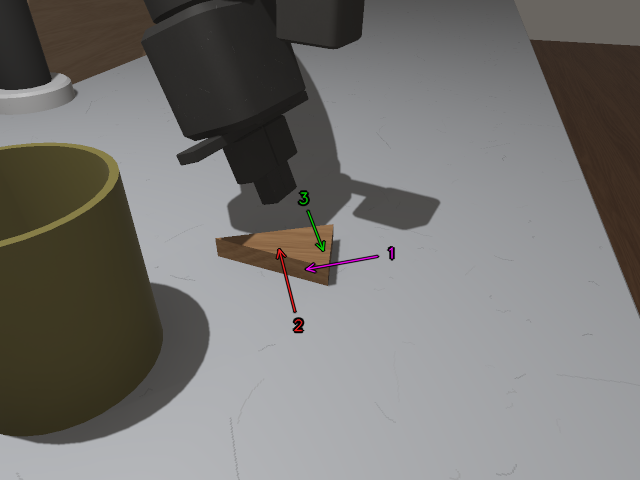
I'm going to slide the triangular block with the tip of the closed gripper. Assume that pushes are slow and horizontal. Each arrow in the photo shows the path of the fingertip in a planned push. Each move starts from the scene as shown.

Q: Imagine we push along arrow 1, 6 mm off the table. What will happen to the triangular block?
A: It slides, and turns clockwise by about 30° (seen from above).

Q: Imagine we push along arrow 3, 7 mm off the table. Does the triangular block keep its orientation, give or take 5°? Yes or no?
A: No
